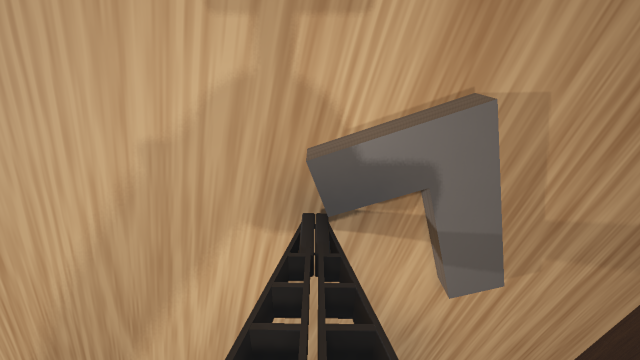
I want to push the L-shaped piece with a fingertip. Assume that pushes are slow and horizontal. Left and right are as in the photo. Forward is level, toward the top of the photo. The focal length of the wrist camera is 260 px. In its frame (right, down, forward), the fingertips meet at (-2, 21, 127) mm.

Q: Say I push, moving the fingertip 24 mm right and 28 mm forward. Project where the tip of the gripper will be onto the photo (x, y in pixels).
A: (368, 170)

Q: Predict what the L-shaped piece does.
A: It slides, and turns clockwise by about 20° (seen from above).
